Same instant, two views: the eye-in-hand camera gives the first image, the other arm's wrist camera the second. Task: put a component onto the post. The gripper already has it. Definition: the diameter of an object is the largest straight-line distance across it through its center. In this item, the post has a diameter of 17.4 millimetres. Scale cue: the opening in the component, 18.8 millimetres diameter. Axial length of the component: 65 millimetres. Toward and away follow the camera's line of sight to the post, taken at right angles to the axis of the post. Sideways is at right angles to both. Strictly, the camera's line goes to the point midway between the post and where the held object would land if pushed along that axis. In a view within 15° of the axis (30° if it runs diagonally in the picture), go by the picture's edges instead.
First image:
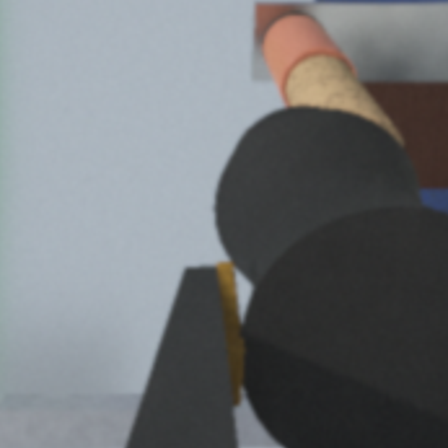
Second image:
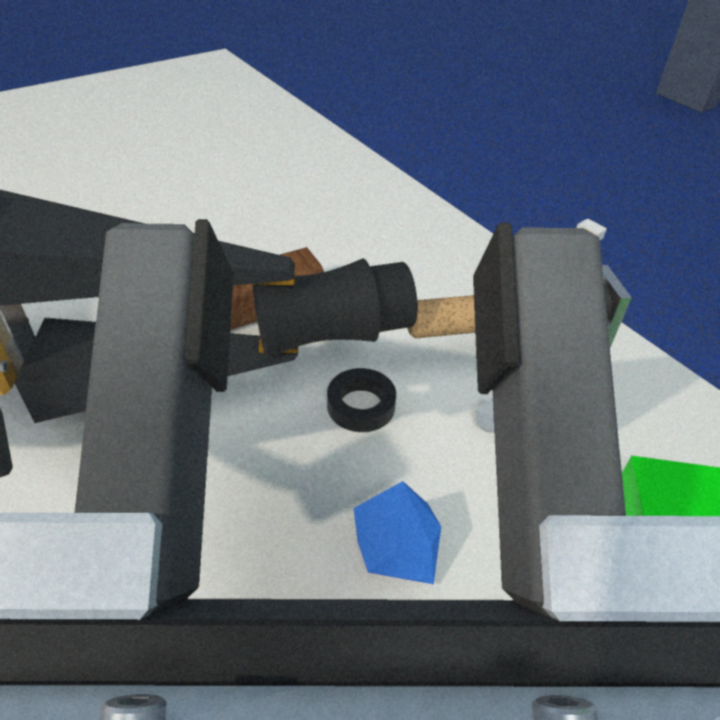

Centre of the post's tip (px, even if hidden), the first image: (364, 161)
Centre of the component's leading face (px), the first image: (300, 175)
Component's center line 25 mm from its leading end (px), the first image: (325, 223)
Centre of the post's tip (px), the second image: (409, 319)
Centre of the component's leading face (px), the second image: (406, 294)
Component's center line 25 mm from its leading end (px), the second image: (351, 302)
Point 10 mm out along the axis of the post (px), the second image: (387, 321)
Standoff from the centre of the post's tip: 1.5 mm
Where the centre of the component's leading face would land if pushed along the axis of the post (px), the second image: (410, 294)
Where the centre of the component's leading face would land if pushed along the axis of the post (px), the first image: (299, 172)
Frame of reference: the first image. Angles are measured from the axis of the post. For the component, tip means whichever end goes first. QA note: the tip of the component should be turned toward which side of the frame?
Right
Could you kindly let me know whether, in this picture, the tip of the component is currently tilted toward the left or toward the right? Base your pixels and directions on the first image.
The tip is tilted toward the left.
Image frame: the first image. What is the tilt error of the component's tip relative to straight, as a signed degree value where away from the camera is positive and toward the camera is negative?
+5°
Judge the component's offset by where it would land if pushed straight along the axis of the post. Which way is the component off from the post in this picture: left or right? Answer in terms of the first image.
left
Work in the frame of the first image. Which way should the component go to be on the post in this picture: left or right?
right
